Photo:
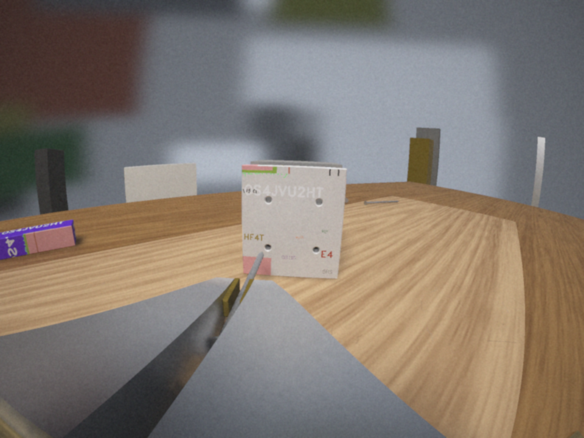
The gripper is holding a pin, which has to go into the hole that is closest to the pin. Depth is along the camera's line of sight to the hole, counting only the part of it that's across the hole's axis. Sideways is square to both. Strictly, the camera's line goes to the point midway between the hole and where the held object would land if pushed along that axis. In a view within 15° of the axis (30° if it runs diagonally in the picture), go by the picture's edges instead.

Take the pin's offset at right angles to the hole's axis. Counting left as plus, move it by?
-1.7 mm
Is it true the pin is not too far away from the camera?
No
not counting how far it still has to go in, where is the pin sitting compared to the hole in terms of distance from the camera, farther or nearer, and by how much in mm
farther, 1.3 mm
